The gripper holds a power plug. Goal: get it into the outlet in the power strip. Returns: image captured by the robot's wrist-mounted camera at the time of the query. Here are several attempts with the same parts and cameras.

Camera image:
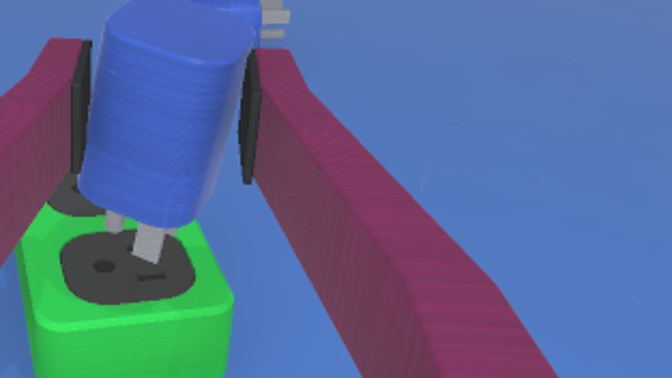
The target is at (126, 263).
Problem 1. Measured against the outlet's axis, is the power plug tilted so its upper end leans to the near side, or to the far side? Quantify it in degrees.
Near side, 1°
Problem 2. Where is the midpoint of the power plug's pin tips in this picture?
(135, 237)
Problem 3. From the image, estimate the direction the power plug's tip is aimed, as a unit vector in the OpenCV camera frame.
[-0.16, 0.85, 0.50]

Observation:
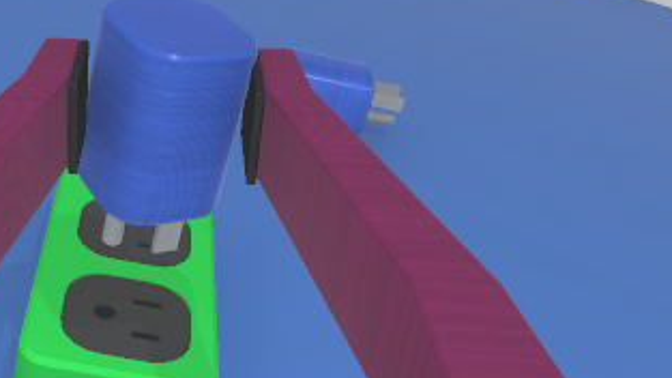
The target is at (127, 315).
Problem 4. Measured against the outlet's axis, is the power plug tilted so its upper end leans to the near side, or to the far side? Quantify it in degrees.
0°
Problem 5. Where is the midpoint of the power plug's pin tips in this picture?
(133, 237)
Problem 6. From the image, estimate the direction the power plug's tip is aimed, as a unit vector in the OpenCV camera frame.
[-0.16, 0.86, 0.49]

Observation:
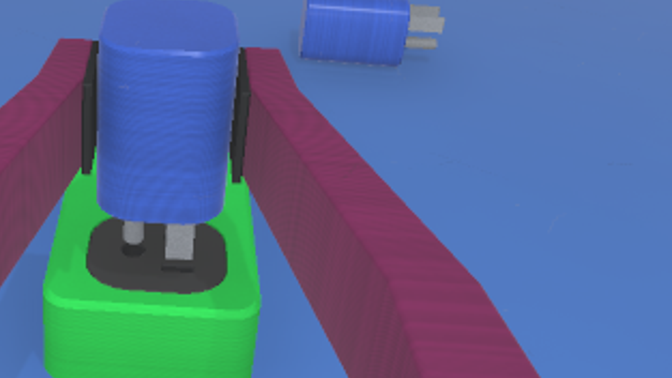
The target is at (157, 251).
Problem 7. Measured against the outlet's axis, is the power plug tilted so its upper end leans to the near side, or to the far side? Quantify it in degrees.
0°
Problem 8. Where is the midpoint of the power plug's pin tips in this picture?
(157, 241)
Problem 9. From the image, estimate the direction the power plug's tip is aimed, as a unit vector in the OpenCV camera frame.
[-0.02, 0.87, 0.48]

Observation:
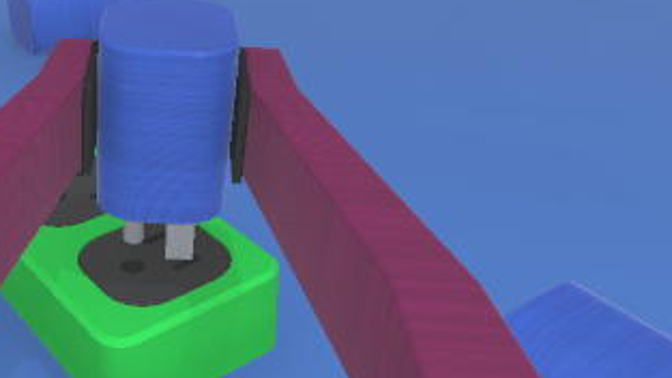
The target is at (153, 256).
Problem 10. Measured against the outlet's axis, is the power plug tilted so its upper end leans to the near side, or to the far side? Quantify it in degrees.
0°
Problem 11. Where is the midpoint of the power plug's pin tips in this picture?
(157, 241)
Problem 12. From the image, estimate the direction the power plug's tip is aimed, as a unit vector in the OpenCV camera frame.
[-0.02, 0.87, 0.48]

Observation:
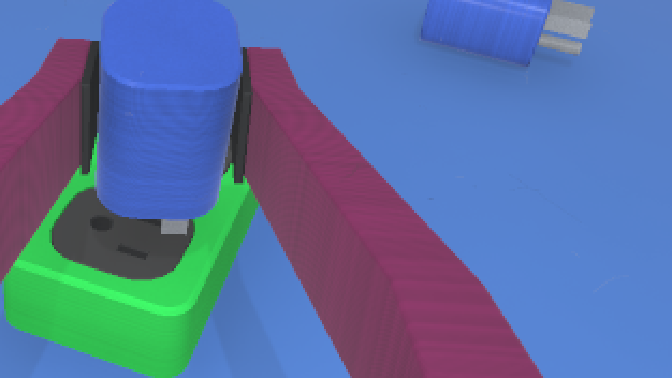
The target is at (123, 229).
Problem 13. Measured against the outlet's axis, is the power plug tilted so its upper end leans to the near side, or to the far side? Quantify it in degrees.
Near side, 9°
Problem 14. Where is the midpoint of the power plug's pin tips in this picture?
(152, 212)
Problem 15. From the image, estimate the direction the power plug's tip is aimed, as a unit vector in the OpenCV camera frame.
[-0.04, 0.70, 0.71]

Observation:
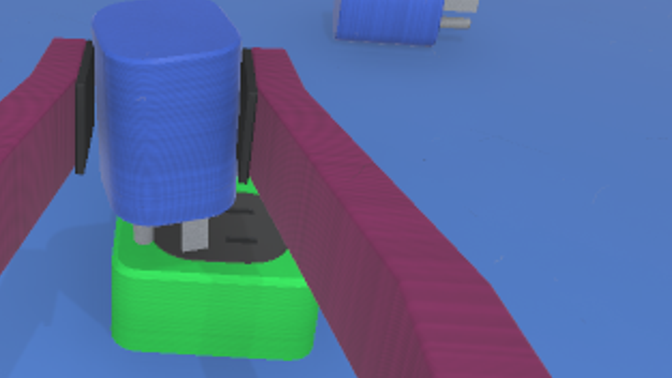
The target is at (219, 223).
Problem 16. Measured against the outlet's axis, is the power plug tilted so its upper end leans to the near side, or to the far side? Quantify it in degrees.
Near side, 3°
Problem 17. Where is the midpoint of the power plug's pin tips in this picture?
(167, 236)
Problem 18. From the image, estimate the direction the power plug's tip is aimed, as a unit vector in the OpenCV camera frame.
[0.05, 0.85, 0.53]

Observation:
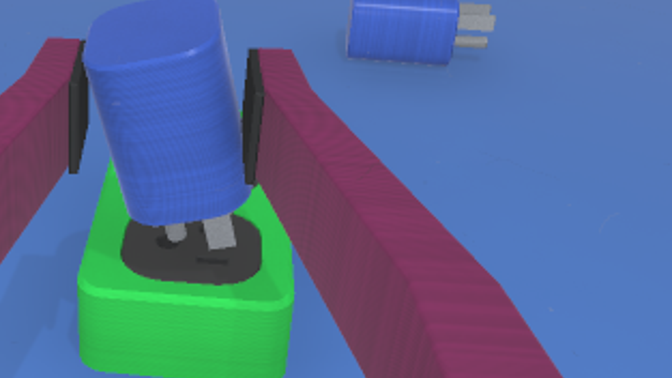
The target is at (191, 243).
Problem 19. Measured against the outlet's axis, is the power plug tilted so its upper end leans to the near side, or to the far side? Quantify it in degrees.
Near side, 5°
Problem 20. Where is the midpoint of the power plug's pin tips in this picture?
(201, 233)
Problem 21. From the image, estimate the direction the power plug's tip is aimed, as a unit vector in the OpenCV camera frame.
[0.24, 0.82, 0.51]

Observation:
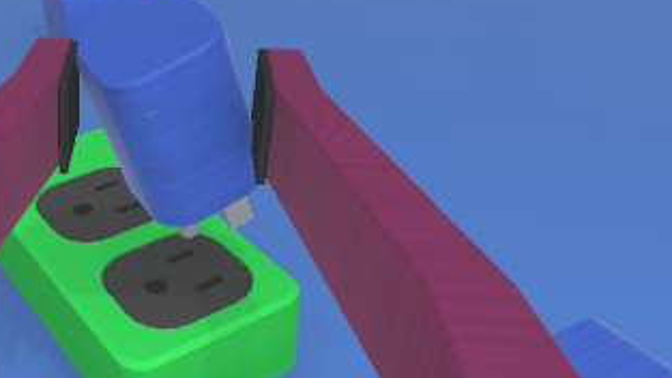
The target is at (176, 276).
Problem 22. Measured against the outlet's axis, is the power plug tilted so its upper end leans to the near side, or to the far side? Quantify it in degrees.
Near side, 8°
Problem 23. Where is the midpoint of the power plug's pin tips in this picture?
(210, 220)
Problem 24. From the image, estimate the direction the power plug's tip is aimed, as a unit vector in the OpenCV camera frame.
[0.32, 0.75, 0.58]
